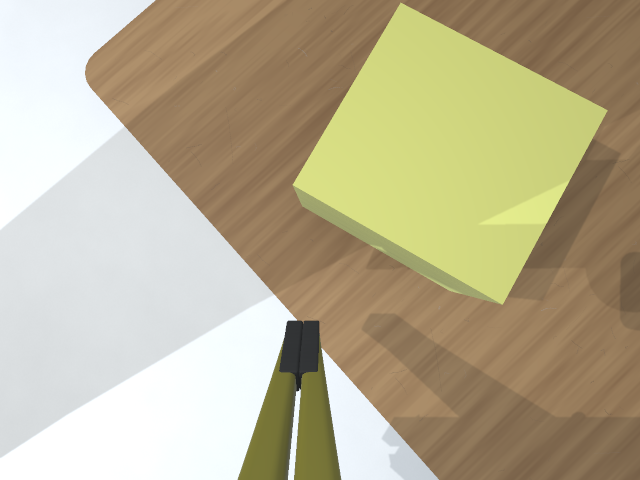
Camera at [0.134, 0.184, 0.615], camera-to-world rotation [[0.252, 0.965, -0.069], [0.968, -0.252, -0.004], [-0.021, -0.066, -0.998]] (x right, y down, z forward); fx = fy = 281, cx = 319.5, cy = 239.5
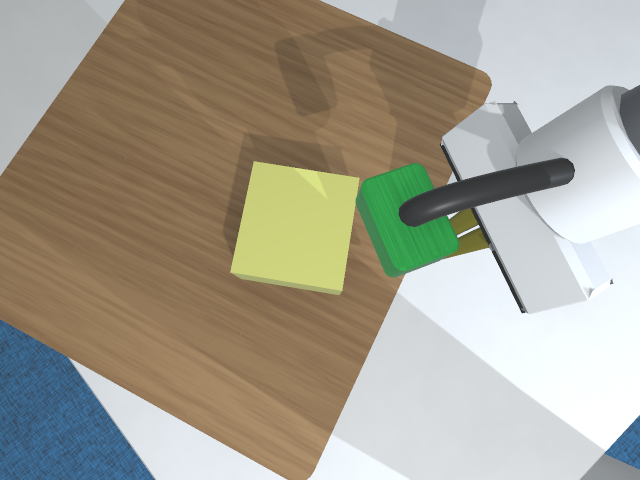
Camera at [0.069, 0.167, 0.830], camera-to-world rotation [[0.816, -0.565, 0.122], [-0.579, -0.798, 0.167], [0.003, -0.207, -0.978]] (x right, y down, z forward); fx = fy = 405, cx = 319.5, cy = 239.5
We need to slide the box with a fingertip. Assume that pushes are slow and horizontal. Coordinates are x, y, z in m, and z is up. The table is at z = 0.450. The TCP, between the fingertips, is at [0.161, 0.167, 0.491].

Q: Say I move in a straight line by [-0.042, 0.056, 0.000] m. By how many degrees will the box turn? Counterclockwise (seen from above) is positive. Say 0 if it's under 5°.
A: 0
